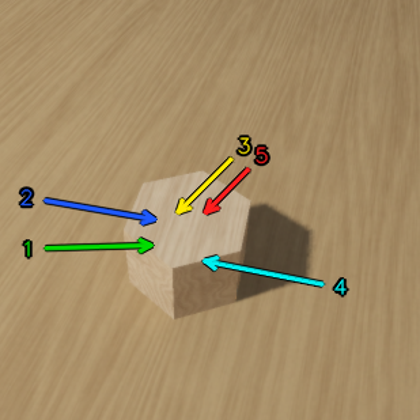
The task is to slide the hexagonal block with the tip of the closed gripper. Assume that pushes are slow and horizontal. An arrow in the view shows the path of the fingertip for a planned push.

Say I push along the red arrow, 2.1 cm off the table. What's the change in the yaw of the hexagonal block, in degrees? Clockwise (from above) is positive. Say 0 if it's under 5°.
0
